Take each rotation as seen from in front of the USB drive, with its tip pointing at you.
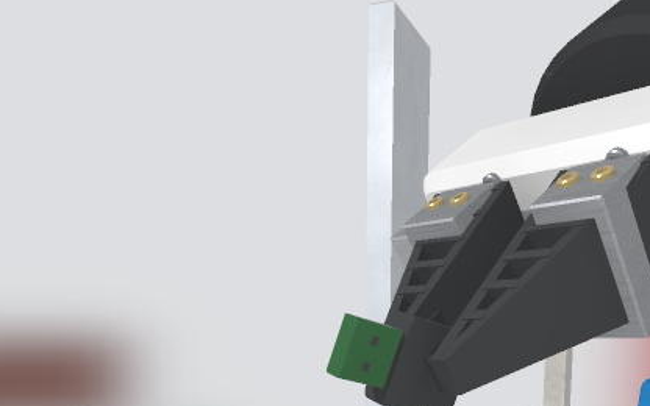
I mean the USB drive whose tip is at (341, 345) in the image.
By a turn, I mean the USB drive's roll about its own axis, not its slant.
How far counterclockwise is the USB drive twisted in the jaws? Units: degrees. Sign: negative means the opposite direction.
-14.4
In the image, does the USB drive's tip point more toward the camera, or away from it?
toward
